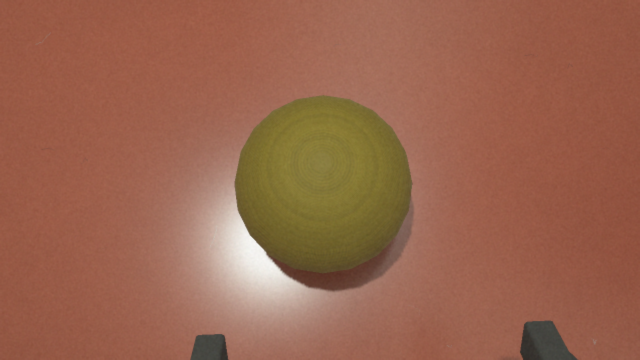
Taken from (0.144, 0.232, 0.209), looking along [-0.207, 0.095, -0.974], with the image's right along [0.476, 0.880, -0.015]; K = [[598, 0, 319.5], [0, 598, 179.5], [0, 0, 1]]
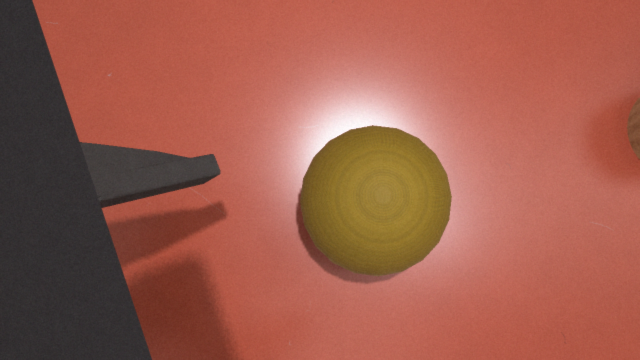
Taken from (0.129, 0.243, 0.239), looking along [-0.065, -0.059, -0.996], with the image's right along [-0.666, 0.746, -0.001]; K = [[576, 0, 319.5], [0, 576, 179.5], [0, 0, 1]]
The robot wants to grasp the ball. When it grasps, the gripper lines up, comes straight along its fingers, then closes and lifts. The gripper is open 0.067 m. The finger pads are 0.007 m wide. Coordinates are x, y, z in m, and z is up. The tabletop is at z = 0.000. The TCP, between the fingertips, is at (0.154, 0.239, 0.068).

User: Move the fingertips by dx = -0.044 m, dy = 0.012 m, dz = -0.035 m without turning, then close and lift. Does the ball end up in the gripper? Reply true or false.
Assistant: true

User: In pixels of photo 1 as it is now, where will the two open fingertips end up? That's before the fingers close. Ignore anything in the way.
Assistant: (216, 192) and (438, 182)

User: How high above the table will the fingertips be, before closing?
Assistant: 0.033 m
